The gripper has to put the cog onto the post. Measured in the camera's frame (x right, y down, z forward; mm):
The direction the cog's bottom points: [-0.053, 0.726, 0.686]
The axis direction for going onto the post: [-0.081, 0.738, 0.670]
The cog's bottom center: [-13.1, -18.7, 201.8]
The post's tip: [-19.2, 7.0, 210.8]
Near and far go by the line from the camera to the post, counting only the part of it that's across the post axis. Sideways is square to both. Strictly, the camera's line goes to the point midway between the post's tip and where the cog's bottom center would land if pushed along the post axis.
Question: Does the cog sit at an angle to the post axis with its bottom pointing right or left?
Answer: right
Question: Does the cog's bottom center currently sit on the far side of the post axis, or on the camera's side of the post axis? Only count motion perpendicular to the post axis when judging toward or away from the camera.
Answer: far side
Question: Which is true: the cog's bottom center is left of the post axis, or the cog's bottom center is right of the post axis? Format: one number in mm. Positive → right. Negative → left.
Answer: 4
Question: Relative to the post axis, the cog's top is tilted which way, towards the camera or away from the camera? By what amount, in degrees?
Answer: 1° towards
